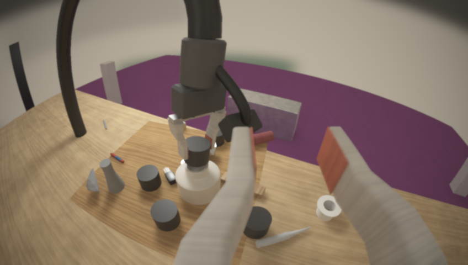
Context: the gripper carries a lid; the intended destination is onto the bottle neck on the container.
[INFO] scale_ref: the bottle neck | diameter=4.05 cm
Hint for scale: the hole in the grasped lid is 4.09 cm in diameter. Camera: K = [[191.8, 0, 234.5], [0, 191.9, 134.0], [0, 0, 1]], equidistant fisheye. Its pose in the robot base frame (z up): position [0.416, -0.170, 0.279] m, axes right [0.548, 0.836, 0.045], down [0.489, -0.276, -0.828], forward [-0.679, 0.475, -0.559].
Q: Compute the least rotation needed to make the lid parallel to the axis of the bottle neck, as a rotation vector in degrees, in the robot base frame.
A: [6, 0, 0]
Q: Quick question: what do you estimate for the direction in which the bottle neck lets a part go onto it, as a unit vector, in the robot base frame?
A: [0.00, 0.00, -1.00]
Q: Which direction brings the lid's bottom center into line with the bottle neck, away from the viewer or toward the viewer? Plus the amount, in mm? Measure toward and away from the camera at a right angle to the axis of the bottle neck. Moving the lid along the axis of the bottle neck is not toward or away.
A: Hard to tell from this view: probably between 10 mm toward and 1 mm away. I'd look again from closer, or from another side.
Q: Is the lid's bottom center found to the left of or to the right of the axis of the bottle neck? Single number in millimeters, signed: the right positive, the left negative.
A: +1
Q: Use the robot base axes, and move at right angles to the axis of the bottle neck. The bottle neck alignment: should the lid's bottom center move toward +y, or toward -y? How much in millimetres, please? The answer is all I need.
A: 3 mm -y
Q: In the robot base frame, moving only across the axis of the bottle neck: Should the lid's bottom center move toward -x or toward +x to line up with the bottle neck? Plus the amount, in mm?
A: Hard to tell from this view: somewhere between 1 mm +x and 12 mm +x. A closer look or another angle would help.
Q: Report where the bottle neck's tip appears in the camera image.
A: [196, 164]
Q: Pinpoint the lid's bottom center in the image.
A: [196, 158]
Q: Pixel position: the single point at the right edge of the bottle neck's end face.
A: [207, 163]
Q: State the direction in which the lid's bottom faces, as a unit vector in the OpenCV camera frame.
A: [-0.14, 0.85, 0.50]
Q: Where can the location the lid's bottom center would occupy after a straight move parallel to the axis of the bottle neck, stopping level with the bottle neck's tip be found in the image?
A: [196, 162]
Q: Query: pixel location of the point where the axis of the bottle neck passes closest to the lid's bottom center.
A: [196, 160]
